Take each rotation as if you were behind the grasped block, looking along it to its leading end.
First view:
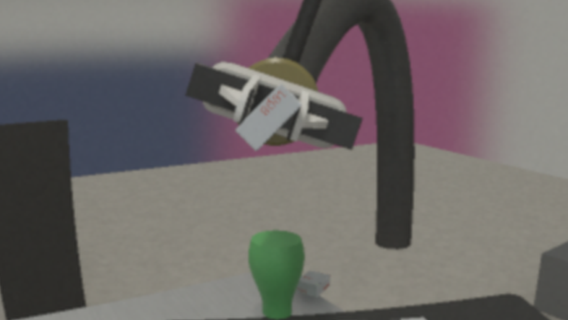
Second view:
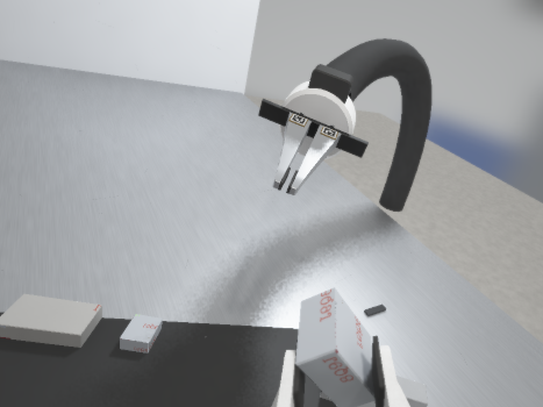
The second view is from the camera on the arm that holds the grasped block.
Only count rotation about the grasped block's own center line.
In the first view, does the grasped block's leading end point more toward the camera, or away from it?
Toward
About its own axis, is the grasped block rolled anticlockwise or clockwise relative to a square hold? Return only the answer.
Anticlockwise
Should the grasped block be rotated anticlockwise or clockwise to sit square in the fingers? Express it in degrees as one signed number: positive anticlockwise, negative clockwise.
-27
